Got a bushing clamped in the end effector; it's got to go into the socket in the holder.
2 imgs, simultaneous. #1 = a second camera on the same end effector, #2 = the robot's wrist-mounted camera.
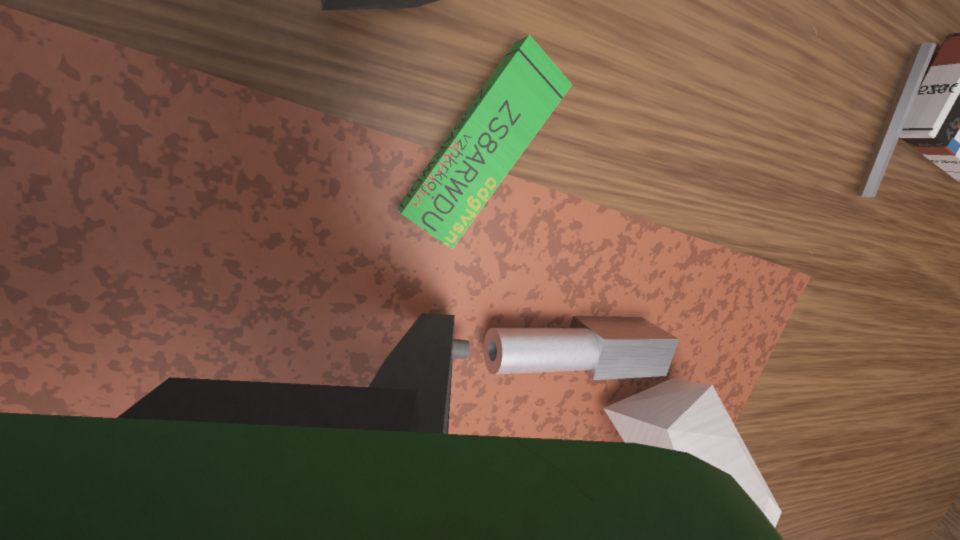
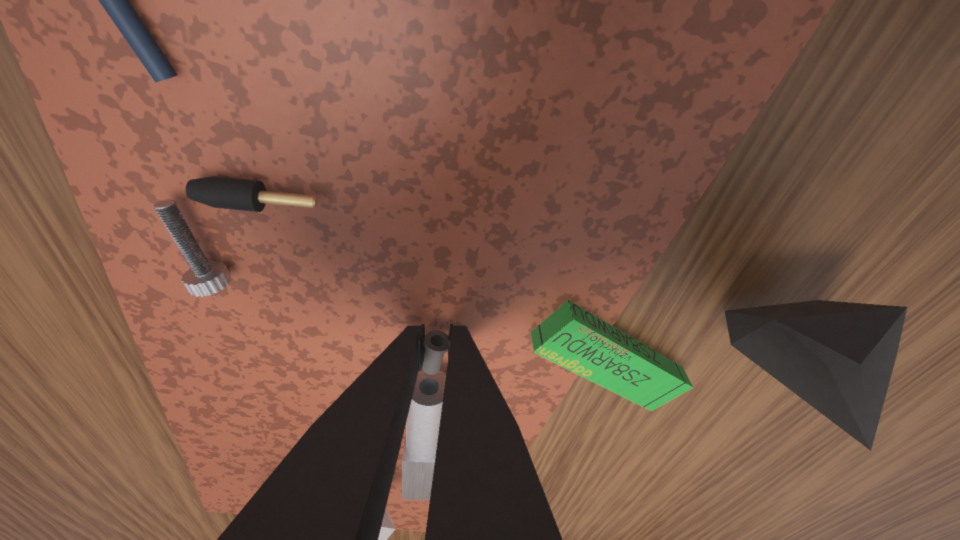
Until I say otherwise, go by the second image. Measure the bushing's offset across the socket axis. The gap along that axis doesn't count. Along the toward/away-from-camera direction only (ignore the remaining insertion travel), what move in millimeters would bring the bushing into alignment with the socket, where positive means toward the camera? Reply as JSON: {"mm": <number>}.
{"mm": 2}
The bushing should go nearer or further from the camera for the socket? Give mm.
Nearer, 2 mm.
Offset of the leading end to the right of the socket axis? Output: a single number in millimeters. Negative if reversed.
0
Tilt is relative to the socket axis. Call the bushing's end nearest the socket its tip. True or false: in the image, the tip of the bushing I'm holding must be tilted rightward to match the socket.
True
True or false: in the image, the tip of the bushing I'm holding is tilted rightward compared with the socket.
False
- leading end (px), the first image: (465, 349)
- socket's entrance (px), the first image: (492, 351)
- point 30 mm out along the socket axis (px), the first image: (424, 352)
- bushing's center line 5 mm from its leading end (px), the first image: (455, 348)
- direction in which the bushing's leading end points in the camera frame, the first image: [0.90, 0.17, 0.41]
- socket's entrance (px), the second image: (429, 386)
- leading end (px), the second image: (430, 366)
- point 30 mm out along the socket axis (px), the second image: (432, 341)
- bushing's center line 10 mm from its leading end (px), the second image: (434, 351)
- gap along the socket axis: 12 mm
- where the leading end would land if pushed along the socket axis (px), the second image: (429, 383)
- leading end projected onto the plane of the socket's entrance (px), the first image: (490, 349)
